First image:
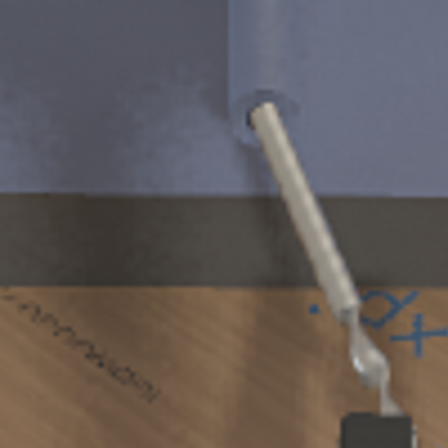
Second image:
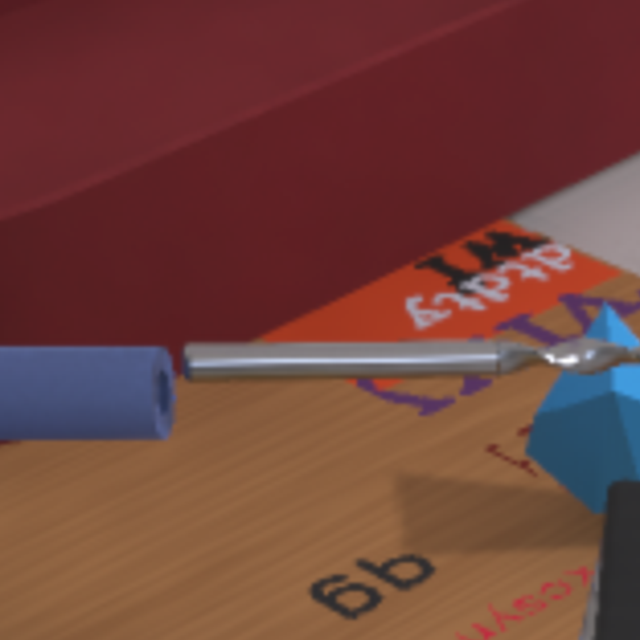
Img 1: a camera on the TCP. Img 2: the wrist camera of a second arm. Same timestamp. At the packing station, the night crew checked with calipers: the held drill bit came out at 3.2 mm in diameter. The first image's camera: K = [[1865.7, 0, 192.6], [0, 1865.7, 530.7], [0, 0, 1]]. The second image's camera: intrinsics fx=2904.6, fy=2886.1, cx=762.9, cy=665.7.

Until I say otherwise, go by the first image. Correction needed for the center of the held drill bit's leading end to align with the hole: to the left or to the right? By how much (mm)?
Right, 0.1 mm

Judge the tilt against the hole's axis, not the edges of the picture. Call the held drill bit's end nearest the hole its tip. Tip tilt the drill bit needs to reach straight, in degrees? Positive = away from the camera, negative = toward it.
+11°

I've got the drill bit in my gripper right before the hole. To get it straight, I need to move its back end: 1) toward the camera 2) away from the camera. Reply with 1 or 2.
1

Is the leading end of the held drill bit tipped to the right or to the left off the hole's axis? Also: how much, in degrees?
Left, 18°

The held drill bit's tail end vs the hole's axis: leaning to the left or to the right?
Right

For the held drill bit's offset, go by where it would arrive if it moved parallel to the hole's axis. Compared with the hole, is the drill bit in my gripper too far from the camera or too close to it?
It's too close to the camera.
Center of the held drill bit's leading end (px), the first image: [263, 112]
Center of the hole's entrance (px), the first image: [264, 119]
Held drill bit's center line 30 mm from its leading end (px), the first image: [362, 346]
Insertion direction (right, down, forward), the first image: [0.02, -0.80, 0.60]
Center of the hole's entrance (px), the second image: [163, 392]
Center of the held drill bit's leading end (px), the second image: [184, 363]
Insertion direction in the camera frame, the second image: [-1.00, 0.00, 0.05]
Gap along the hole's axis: 2.2 mm
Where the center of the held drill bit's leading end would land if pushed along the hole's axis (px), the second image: [157, 364]
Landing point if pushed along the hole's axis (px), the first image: [263, 97]
